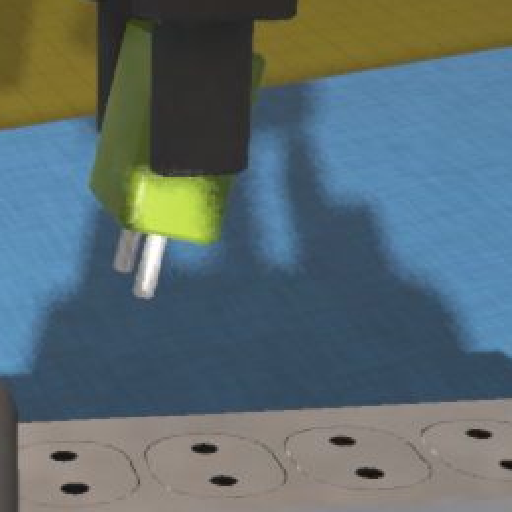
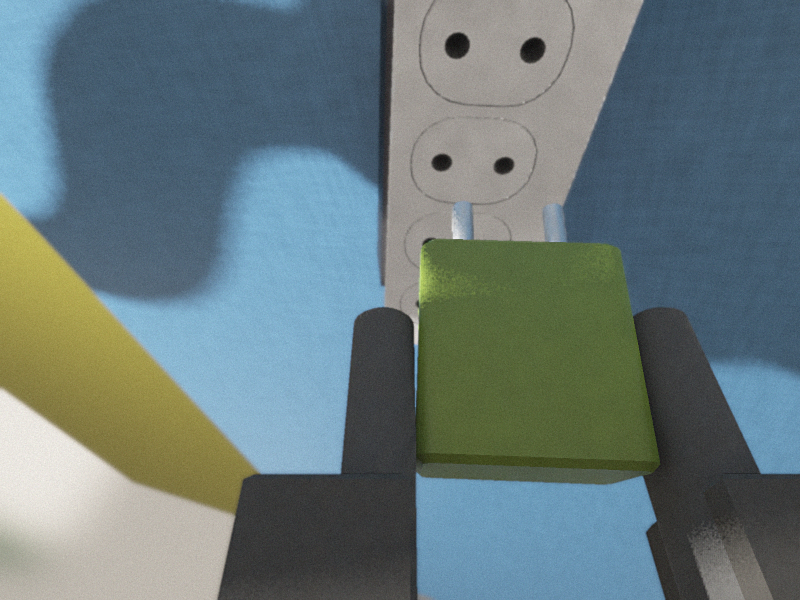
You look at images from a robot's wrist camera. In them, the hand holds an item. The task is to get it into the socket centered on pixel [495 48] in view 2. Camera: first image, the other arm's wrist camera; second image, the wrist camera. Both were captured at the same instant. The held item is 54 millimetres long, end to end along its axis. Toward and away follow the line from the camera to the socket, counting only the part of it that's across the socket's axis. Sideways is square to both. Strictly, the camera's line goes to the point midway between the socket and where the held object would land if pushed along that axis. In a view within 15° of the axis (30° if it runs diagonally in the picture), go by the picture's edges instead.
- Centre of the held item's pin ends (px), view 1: [131, 283]
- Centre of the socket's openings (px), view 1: [69, 471]
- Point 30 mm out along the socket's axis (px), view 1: [68, 347]
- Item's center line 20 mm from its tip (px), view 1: [154, 195]
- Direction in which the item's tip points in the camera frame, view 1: [-0.21, 0.93, 0.31]
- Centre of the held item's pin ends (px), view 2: [507, 206]
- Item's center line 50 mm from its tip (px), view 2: [523, 447]
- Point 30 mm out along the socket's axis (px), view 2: [511, 110]
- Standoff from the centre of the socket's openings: 44.1 mm
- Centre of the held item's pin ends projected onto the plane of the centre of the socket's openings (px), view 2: [485, 102]
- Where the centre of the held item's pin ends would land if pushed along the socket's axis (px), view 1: [130, 468]
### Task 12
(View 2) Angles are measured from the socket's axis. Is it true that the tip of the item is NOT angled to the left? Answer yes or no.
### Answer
yes
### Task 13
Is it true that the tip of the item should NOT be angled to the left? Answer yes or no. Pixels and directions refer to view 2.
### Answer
no
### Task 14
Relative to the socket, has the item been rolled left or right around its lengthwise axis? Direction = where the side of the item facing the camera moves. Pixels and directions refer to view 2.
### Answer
Left
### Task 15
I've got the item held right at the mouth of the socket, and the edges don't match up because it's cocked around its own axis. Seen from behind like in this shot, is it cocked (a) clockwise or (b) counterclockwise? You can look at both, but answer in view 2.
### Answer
b
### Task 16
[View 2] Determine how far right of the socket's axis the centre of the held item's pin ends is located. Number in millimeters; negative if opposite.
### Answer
-5.4
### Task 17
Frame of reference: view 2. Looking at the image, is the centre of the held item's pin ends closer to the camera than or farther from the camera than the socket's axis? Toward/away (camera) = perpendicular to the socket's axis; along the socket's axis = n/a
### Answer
Farther
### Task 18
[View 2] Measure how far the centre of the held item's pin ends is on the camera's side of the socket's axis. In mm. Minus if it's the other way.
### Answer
-13.1
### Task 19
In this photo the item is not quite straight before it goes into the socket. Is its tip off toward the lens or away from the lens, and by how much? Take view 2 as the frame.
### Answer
Toward the lens, 11.7°
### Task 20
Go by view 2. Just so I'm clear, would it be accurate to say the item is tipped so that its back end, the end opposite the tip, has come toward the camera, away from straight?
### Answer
No
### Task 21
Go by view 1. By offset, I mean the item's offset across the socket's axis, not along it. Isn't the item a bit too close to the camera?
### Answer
No
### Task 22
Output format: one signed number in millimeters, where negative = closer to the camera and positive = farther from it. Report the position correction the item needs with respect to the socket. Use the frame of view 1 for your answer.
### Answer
-2.5
